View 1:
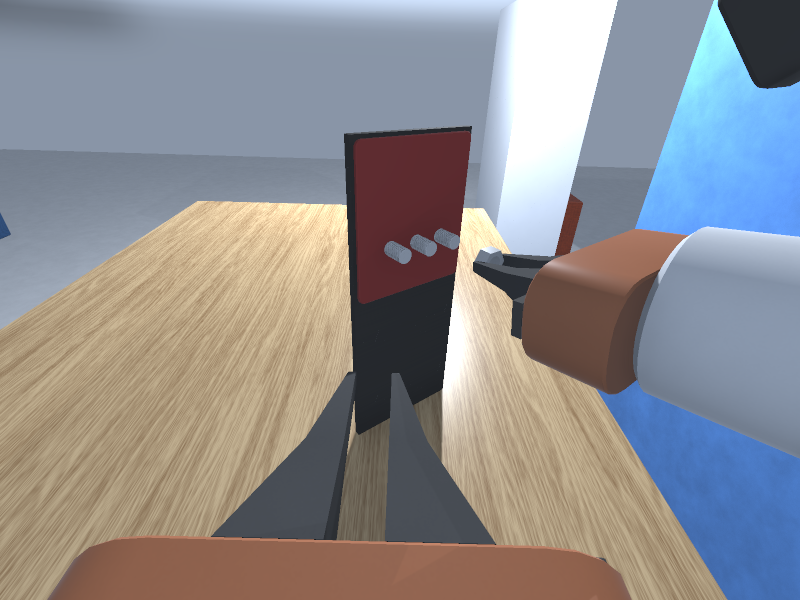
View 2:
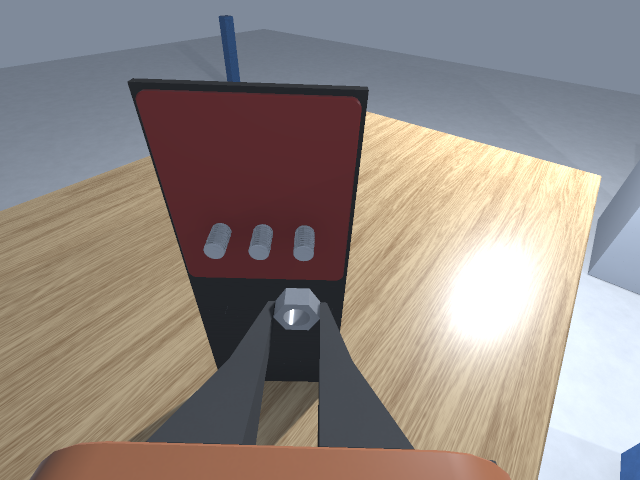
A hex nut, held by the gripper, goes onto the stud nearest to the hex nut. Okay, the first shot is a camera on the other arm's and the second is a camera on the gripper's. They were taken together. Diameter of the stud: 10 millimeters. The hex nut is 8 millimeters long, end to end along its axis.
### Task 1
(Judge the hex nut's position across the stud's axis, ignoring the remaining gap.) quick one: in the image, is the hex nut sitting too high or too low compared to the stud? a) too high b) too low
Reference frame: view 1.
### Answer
b
